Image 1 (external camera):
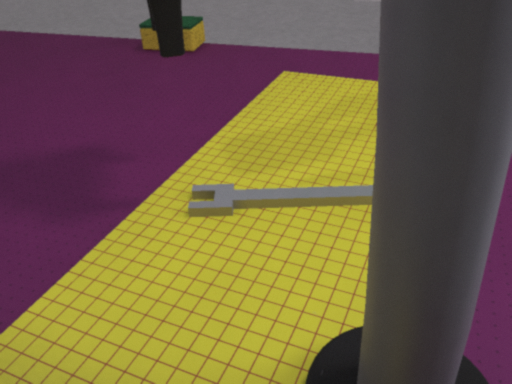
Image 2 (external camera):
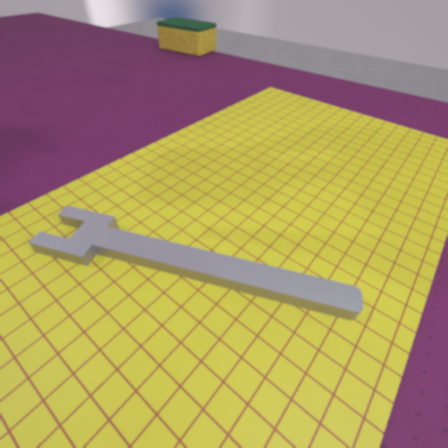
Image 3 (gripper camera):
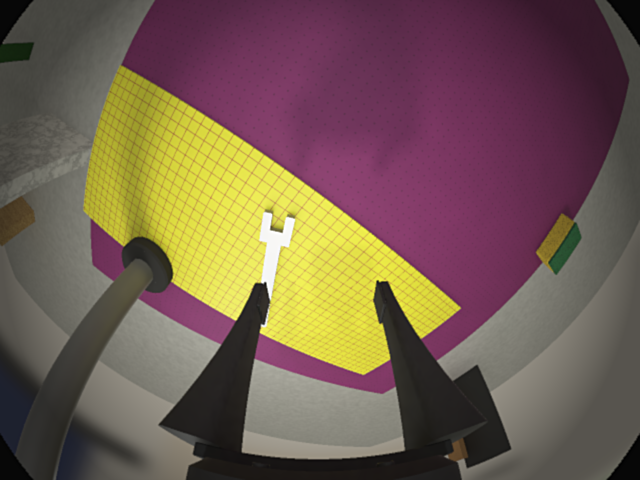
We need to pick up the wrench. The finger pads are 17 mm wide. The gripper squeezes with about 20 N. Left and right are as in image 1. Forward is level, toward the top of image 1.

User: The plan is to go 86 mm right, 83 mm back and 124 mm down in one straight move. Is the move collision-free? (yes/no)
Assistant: no
